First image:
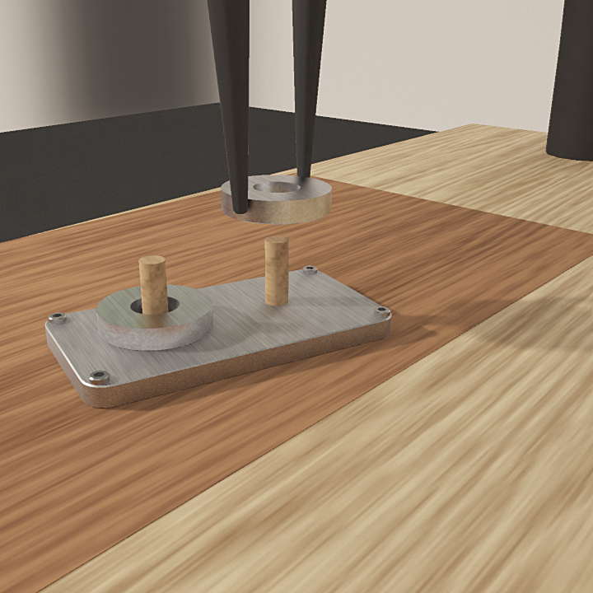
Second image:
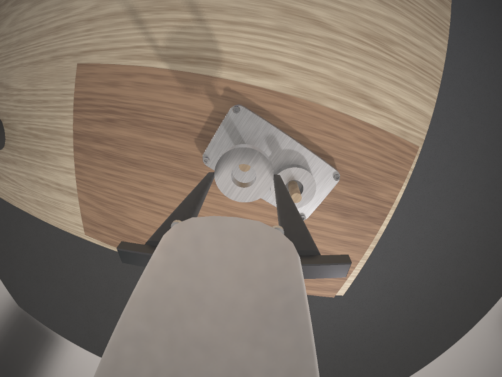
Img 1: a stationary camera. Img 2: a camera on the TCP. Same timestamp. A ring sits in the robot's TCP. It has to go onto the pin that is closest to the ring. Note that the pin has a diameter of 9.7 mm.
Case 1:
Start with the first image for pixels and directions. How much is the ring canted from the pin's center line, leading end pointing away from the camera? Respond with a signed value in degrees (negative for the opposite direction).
0
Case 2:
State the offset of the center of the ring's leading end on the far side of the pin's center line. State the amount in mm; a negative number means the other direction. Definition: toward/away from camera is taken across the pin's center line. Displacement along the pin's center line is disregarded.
-0.8
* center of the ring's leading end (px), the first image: (276, 209)
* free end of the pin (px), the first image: (276, 239)
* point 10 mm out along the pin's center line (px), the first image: (277, 215)
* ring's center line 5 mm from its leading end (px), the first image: (276, 196)
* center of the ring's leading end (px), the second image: (244, 171)
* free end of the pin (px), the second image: (244, 166)
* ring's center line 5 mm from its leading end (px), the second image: (244, 174)
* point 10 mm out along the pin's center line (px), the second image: (243, 170)
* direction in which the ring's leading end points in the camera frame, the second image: [0.05, -0.43, 0.90]
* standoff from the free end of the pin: 12.8 mm
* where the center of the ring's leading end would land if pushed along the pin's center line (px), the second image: (245, 166)
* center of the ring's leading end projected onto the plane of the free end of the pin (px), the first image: (276, 239)
